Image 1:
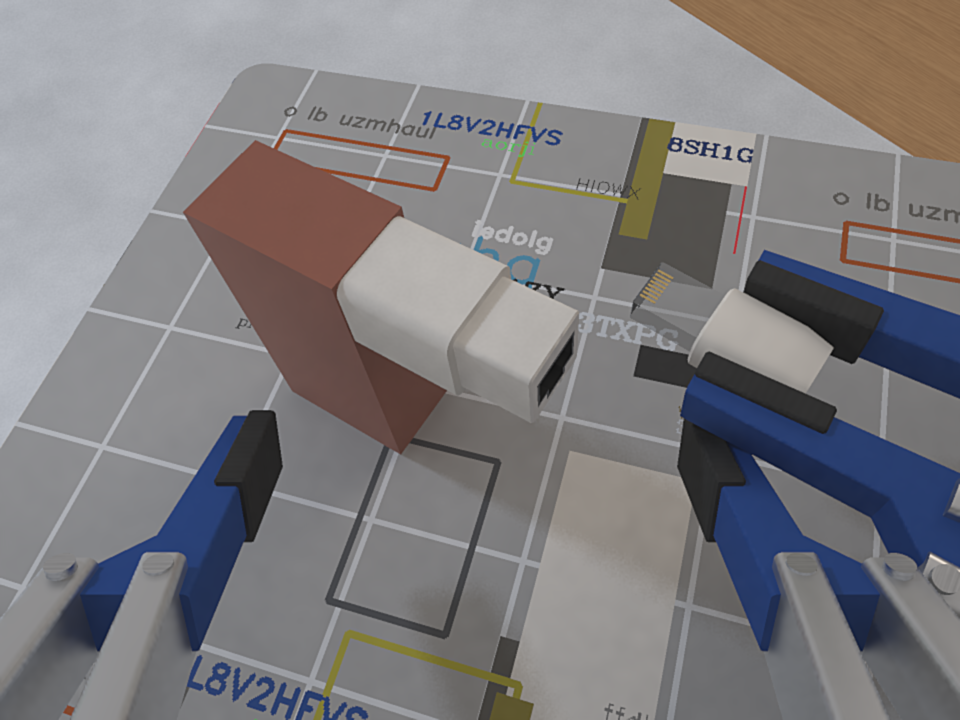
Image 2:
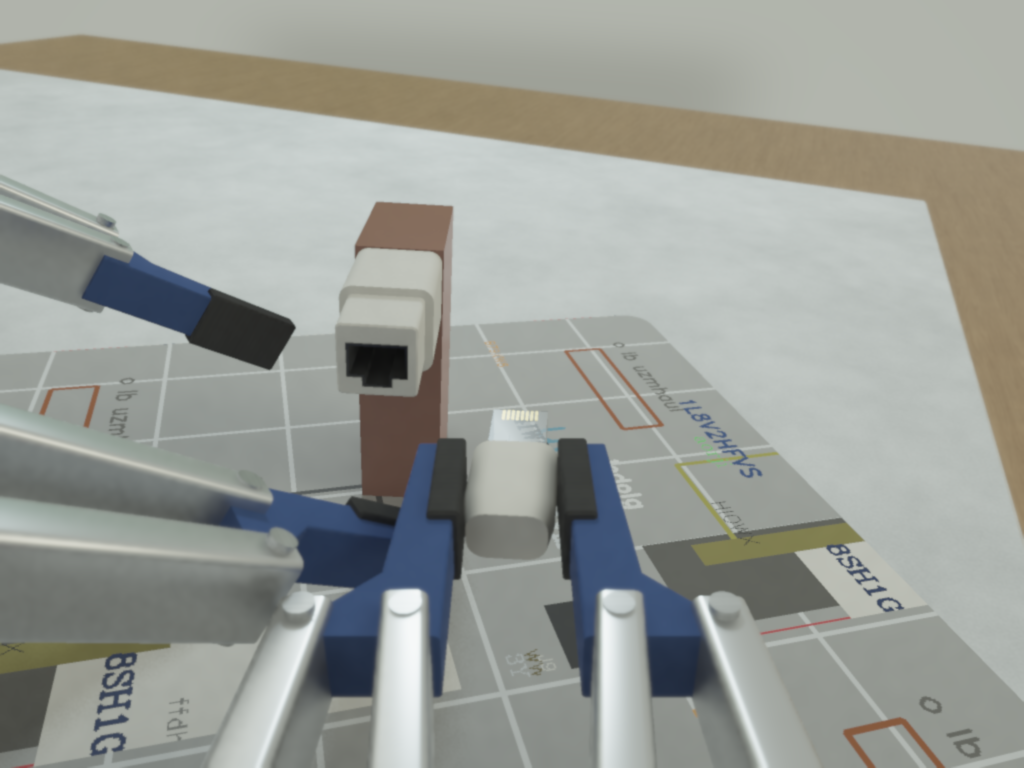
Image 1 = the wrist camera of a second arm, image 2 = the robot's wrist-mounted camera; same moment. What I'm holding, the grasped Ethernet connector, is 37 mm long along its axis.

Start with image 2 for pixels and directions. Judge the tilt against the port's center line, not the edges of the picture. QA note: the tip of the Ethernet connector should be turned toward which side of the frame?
Left
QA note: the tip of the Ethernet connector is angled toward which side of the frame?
Right
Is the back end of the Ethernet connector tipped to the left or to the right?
left
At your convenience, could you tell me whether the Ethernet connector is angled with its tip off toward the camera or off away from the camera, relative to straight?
Toward
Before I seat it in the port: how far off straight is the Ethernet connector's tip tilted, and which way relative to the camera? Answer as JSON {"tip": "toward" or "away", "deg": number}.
{"tip": "toward", "deg": 3}
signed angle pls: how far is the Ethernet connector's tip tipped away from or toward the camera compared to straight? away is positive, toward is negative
-3°
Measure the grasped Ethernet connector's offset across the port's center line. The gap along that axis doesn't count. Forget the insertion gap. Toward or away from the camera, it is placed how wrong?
Too far away from the camera
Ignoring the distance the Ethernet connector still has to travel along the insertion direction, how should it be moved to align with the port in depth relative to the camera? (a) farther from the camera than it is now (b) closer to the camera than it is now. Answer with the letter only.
b
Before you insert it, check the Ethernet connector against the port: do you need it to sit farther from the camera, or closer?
Closer
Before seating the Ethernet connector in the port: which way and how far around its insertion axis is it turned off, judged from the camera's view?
counterclockwise 3°
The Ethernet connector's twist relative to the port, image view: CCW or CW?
CCW
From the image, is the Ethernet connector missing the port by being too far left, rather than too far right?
No
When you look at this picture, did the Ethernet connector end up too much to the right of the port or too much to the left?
right
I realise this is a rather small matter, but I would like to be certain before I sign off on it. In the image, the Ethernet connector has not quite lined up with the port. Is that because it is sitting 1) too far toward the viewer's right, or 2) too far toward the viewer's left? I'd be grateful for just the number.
1
